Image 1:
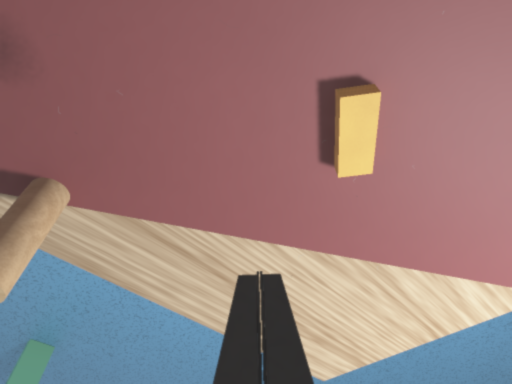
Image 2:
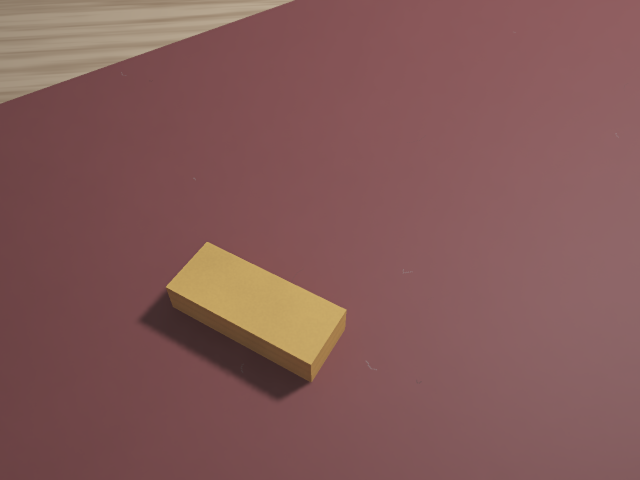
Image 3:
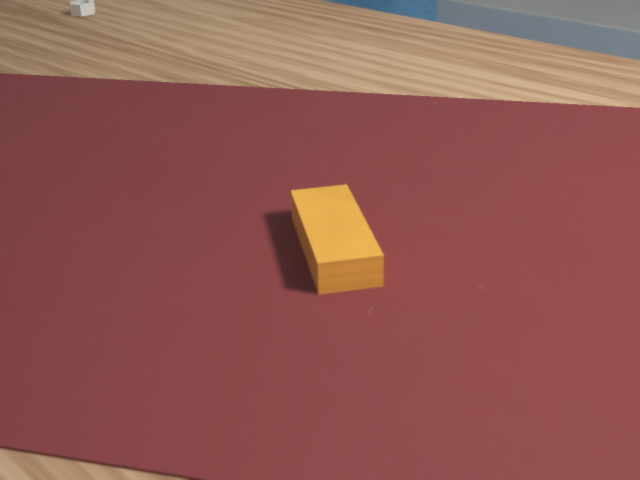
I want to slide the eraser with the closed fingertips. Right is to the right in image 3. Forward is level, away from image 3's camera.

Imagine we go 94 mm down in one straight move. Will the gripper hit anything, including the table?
No
